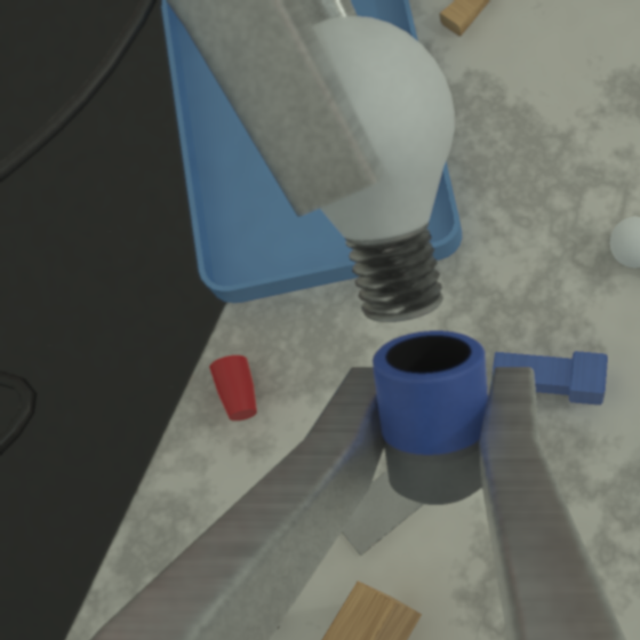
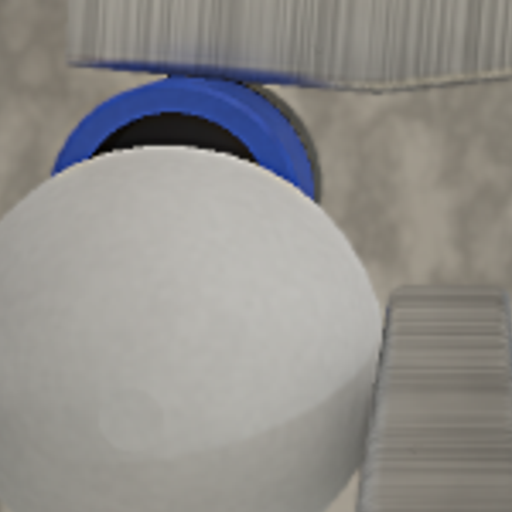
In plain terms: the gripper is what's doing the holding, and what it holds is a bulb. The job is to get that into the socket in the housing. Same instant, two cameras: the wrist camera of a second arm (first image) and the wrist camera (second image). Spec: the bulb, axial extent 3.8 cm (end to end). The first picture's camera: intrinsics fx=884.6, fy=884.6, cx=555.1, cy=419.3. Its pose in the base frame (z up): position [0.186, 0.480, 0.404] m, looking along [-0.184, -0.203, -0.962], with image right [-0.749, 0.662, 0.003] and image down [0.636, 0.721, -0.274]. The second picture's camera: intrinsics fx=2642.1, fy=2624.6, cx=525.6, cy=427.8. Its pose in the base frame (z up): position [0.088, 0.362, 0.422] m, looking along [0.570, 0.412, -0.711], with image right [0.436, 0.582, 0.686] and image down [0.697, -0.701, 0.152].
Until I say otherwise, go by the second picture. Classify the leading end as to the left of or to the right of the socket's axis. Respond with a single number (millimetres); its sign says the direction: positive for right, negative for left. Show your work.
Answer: Leading end at [235, 259], socket at [173, 209]
Gap along the axis ≈ 10.2 mm
Pushed straight in, it lands at [250, 243]
Its miss has a component of 75.6 px right
Scale that way ≈ 14.68 px/mm
Offset = 75.6 / 14.68 = 5.1 mm
So: +5.1
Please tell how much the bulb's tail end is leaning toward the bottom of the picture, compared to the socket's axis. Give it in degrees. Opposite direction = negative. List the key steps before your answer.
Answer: Leading end at [235, 259]
30 mm back along its center line: [158, 378]
If it were straight, that would be at [181, 320]
The difference has a component of 59.4 px toward the bottom of the picture
At about 18.41 px/mm, that's 59.4 / 18.41 = 3.2 mm
Its tail end leans asin(3.2 / 30) = 6° that way, so its leading end points toward the top of the picture
So: +6
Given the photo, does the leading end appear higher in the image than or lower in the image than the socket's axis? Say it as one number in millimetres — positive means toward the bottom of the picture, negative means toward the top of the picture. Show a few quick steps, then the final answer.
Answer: Leading end at [235, 259], socket at [173, 209]
Gap along the axis ≈ 10.2 mm
Pushed straight in, it lands at [250, 243]
Its miss has a component of 33.5 px toward the bottom of the picture
Scale that way ≈ 14.54 px/mm
Offset = 33.5 / 14.54 = 2.3 mm
So: +2.3
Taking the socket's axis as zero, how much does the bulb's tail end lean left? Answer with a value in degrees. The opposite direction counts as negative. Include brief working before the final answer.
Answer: Leading end at [235, 259]
30 mm back along its center line: [158, 378]
If it were straight, that would be at [181, 320]
The difference has a component of 24.6 px left
At about 18.74 px/mm, that's 24.6 / 18.74 = 1.3 mm
Its tail end leans asin(1.3 / 30) = 2° that way, so its leading end points right
So: +2
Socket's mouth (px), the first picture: [428, 353]
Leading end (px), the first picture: [404, 306]
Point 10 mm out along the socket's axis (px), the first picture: [422, 293]
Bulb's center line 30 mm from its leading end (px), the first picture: [354, 87]
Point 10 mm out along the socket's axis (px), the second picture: [155, 223]
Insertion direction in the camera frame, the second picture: [-0.01, -0.17, 0.99]
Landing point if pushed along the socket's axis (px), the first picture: [411, 369]
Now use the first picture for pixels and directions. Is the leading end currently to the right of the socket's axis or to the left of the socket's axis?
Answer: Left
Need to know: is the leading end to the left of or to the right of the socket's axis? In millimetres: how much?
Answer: Left, 2.9 mm
